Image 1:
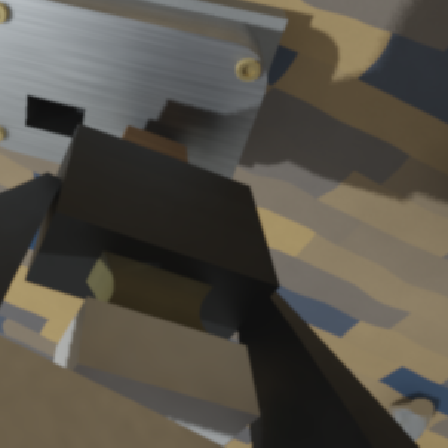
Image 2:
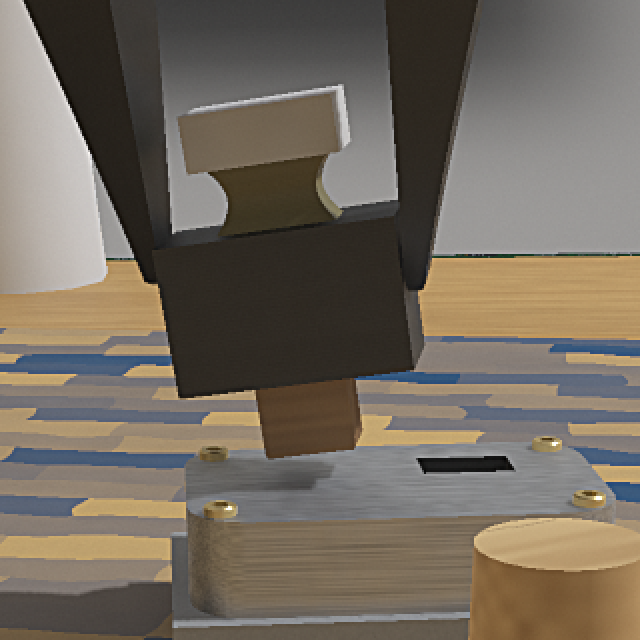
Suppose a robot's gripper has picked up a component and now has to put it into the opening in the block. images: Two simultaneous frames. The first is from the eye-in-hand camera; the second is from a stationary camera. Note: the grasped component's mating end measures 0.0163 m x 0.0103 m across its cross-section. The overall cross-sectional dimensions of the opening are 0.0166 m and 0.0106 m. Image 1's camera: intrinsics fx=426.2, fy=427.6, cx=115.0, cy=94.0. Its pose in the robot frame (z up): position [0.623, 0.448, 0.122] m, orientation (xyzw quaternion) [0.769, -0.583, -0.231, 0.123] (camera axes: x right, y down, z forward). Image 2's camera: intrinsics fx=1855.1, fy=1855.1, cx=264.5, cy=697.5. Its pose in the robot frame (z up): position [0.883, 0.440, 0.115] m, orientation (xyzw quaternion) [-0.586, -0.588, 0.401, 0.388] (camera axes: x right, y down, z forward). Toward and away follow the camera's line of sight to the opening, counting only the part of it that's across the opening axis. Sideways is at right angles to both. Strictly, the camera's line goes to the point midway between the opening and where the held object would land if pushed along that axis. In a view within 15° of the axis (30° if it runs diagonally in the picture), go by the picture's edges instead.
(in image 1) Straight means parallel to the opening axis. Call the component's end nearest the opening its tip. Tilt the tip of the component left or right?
Right
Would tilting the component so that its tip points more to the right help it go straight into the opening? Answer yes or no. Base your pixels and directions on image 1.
yes
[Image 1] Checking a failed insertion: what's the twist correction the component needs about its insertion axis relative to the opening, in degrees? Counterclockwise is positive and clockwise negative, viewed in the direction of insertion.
13°
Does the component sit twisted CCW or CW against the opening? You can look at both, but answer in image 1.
It sits twisted 13° CW.
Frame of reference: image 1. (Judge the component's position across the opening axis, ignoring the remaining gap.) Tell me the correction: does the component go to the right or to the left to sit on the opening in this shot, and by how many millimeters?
To the left, 26.6 millimeters
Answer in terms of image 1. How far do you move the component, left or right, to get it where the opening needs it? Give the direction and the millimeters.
26.6 mm left
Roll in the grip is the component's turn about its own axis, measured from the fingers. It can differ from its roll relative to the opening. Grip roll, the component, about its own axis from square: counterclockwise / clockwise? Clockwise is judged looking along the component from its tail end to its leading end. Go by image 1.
Counterclockwise
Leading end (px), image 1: (148, 149)
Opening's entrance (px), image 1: (54, 117)
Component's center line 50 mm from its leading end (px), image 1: (148, 341)
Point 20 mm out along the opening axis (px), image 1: (25, 160)
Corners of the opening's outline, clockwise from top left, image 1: (26, 94), (85, 108), (80, 140), (25, 126)
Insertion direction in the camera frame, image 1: [0.21, -0.46, 0.86]
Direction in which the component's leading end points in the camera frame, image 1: [0.07, -0.50, 0.86]
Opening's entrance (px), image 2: (465, 464)
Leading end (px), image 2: (315, 446)
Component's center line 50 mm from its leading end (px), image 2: (270, 162)
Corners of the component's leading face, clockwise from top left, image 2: (277, 444), (361, 434), (354, 449), (268, 459)
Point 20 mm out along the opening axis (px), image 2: (468, 354)
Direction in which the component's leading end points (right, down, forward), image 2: [0.16, 0.92, 0.37]
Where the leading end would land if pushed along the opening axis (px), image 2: (315, 469)
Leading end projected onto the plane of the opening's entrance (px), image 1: (151, 140)
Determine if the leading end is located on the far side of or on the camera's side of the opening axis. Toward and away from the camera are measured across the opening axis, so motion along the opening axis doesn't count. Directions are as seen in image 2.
Camera's side
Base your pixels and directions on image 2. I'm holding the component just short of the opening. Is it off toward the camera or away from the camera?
It's off toward the camera.
